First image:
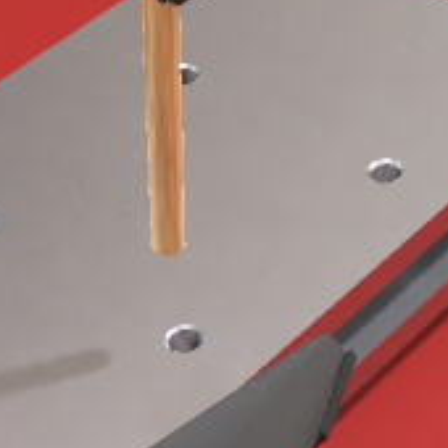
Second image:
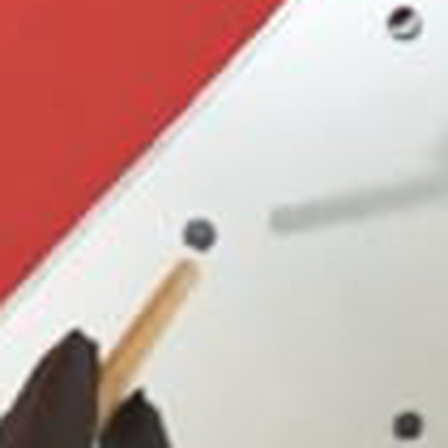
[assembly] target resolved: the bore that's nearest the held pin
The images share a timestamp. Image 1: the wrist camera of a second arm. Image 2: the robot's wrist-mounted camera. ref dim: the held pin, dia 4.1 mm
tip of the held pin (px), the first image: (168, 244)
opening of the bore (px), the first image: (184, 338)
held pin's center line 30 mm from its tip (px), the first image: (162, 48)
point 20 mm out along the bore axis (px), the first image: (157, 224)
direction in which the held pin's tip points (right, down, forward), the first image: [-0.11, 0.74, 0.66]
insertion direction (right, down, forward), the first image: [0.03, 0.74, 0.67]
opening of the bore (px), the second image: (199, 235)
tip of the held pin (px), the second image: (186, 272)
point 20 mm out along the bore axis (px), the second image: (189, 282)
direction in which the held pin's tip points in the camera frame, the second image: [0.27, -0.19, 0.95]
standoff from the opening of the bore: 16.6 mm
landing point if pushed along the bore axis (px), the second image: (194, 234)
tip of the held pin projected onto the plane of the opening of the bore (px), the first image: (189, 338)
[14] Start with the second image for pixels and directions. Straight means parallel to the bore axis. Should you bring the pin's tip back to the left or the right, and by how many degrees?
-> The left, 8°
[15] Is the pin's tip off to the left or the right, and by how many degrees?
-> The right, 8°
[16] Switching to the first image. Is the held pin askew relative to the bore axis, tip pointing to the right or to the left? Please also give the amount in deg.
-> left, 8°
